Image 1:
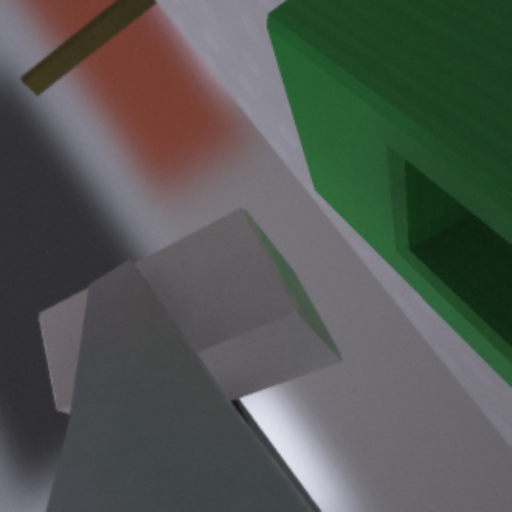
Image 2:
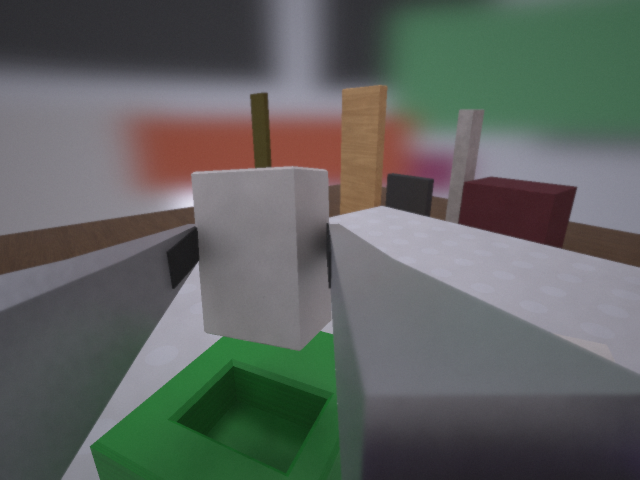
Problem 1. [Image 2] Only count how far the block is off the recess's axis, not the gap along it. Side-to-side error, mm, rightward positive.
8 mm
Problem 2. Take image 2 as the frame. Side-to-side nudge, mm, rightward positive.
-8 mm
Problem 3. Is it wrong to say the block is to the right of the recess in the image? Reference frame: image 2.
No
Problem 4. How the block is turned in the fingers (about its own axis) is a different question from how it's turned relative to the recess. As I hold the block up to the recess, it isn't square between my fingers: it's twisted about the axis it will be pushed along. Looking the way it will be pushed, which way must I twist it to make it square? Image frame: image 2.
Counterclockwise
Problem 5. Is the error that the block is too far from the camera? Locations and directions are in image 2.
Yes
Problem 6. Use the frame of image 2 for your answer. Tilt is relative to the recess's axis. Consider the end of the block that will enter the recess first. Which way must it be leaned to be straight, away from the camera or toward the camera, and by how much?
Away from the camera, 10.6°
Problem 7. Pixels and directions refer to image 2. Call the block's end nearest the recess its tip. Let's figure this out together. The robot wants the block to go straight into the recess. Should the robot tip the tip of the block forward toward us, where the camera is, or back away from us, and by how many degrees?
Back away from us, 10.6 degrees.
